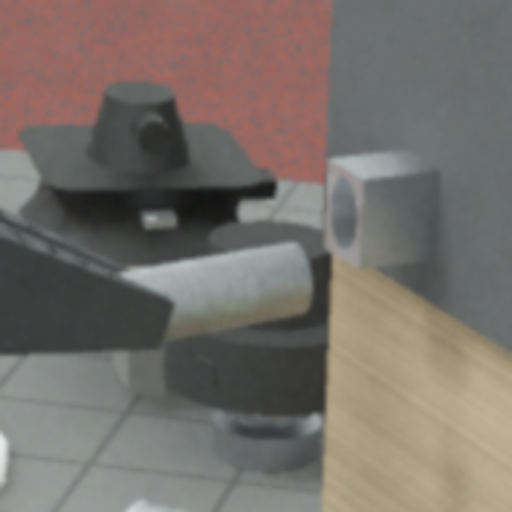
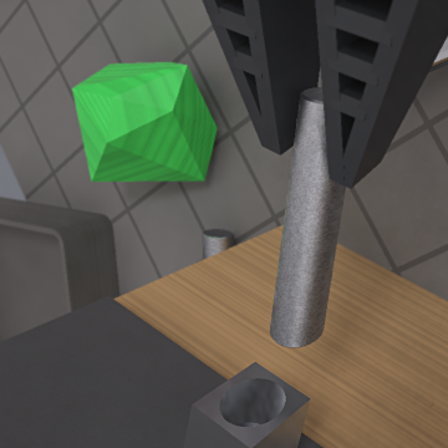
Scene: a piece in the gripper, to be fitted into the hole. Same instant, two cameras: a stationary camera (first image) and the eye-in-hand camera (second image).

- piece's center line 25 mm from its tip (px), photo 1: (194, 297)

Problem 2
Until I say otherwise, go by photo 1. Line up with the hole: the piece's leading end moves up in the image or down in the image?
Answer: up

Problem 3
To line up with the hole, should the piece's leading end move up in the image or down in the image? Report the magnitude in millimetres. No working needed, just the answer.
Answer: up, 11.4 mm
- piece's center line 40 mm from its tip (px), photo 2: (324, 139)
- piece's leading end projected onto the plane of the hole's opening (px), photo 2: (286, 371)
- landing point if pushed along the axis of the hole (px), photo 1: (343, 272)
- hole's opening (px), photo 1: (343, 214)
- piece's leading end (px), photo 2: (296, 330)
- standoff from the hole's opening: 10.4 mm

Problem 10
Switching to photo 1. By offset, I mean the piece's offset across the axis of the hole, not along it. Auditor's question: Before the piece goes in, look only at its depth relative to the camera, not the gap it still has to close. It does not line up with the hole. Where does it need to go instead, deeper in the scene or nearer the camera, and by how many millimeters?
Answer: Nearer the camera, 3.3 mm

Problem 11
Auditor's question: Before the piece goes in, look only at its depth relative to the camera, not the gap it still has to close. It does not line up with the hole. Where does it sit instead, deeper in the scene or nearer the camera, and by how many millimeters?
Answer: Deeper in the scene, 3.3 mm
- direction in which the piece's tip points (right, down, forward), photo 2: [-0.14, 0.95, 0.28]

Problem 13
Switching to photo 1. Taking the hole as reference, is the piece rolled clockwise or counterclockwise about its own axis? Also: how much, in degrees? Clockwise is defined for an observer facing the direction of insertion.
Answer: counterclockwise, 13°

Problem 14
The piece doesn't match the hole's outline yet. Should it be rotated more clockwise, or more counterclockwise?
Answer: It should be rotated more clockwise.

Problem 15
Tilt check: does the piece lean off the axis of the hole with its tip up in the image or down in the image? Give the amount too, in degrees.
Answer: up, 2°

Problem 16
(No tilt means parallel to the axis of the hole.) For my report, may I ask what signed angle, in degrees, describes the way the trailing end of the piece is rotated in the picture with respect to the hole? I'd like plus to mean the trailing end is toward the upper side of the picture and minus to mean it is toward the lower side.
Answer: -2°

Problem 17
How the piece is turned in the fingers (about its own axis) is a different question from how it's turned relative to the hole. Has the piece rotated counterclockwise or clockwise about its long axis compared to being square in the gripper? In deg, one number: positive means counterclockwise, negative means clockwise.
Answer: 13
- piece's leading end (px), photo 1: (298, 278)

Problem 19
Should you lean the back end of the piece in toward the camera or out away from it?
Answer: away

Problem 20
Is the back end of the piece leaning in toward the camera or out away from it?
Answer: toward
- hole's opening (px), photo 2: (253, 401)
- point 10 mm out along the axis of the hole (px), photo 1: (300, 219)
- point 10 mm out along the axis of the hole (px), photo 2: (263, 359)
